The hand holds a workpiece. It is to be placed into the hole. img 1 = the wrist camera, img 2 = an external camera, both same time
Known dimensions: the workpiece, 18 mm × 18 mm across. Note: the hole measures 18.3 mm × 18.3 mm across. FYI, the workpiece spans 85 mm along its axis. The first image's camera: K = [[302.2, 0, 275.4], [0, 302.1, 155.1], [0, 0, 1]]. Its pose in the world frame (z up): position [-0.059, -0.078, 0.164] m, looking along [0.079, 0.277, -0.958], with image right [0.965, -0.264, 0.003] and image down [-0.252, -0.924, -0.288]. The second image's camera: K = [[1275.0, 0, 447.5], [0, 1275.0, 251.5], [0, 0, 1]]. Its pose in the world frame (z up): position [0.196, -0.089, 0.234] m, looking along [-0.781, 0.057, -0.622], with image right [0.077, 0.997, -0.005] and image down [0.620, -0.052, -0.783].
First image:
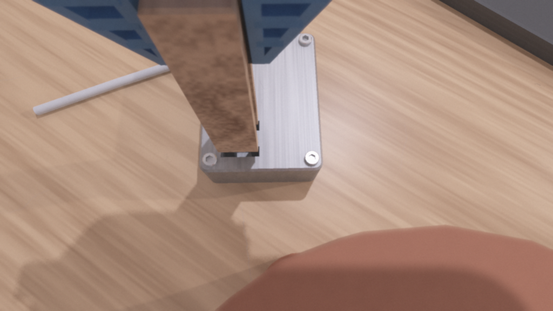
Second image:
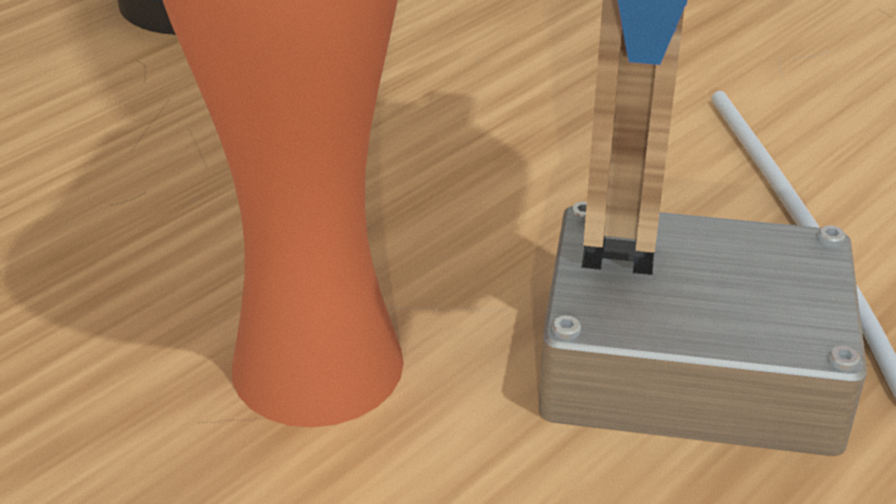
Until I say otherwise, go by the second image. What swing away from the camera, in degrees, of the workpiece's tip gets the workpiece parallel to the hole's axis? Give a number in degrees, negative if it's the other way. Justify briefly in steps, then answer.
If it were straight, the workpiece would be seen about 53° from end-on
It's seen about 53° from end-on
Its top leans 53 - 53 = 0°
So: 0

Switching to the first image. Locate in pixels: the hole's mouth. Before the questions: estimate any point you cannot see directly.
(240, 138)

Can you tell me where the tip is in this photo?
(238, 133)

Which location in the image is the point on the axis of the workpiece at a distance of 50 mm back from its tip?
(220, 74)

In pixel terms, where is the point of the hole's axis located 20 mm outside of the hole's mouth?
(235, 122)

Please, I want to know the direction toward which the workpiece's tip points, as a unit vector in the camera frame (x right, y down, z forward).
[-0.01, 0.29, 0.96]

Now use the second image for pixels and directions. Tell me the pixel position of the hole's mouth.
(619, 249)

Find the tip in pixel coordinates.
(621, 229)

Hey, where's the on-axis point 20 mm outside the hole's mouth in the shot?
(625, 187)

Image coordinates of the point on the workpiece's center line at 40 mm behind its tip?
(634, 97)

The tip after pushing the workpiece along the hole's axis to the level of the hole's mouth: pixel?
(619, 249)

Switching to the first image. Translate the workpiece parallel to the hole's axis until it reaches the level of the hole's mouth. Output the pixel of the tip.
(240, 138)
